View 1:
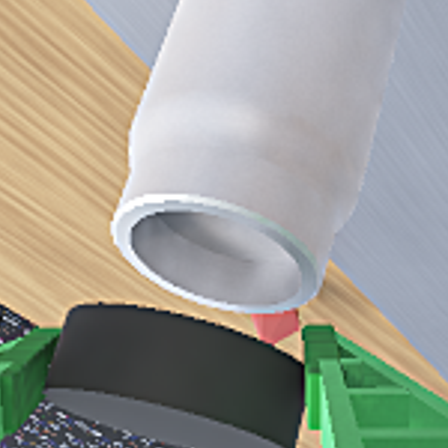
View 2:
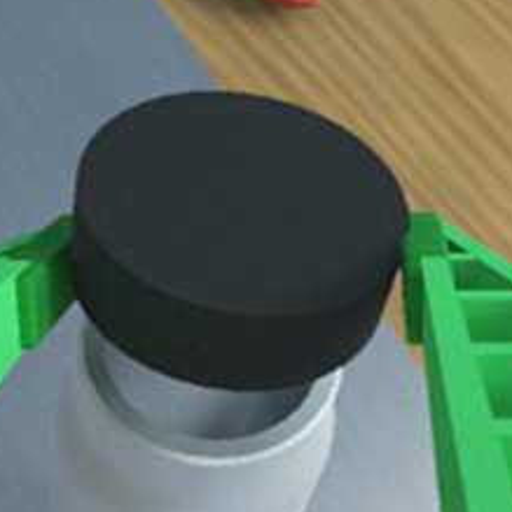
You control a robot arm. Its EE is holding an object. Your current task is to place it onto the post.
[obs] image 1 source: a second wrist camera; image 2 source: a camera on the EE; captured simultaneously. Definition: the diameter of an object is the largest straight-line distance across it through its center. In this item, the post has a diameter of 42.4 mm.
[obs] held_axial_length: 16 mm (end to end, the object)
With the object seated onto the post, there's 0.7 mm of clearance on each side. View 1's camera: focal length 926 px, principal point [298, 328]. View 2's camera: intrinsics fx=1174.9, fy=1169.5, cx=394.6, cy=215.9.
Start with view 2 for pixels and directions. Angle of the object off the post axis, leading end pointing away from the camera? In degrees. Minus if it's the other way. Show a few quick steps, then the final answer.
If it were straight, the object would be seen about 36° from end-on
It's seen about 46° from end-on
Its rear end leans 46 - 36 = 10° further from the camera, so its leading end points nearer to the camera
So: -10
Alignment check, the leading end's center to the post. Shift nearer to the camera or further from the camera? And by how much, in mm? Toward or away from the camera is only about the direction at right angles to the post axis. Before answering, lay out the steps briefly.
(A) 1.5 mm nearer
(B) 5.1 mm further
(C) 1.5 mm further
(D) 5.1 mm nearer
View 2: leading end at [231, 269], post at [214, 342]
View 1: leading end at [190, 348], post at [215, 262]
Let g be the gap along the axis, d the offset away from view 2's camera, and s the offset to the right in view 2
s ≈ -0.2 mm
In view 2 it looks 11.1 mm out along the axis: 0.54 g + 0.84 d = 11.1
In view 1 it looks 16.9 mm out along the axis: 0.89 g + 0.46 d + 0.04 s = 16.9
Solving: g = 18.2 mm, d = 1.5 mm
So: A
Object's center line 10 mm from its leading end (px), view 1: [176, 399]
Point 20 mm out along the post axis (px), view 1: [187, 353]
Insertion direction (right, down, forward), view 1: [0.23, -0.88, 0.42]
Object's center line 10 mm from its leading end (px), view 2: [242, 221]
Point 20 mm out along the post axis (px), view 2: [232, 271]
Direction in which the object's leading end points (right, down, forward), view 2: [-0.25, 0.73, 0.64]
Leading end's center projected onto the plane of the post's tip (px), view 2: [215, 334]
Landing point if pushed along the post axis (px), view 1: [216, 266]
